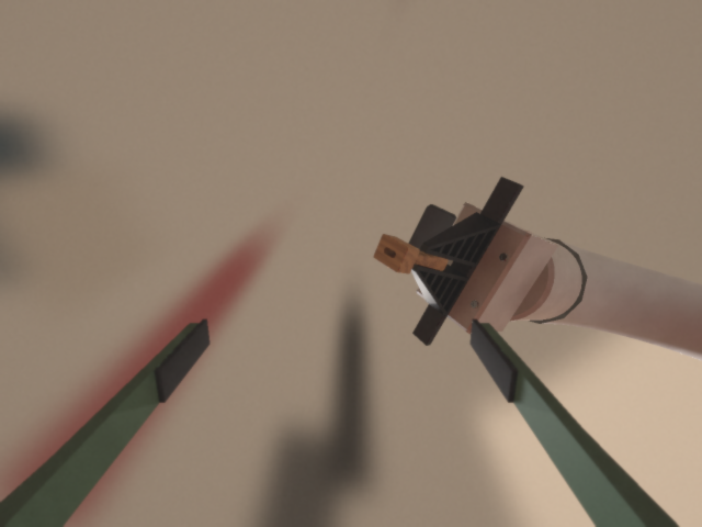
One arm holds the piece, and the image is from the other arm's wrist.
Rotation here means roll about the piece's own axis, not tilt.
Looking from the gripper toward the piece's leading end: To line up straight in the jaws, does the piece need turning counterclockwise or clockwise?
counterclockwise
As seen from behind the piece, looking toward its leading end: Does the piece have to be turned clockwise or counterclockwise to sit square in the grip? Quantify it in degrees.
5° counterclockwise
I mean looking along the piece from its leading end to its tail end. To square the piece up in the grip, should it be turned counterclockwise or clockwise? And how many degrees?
5° clockwise
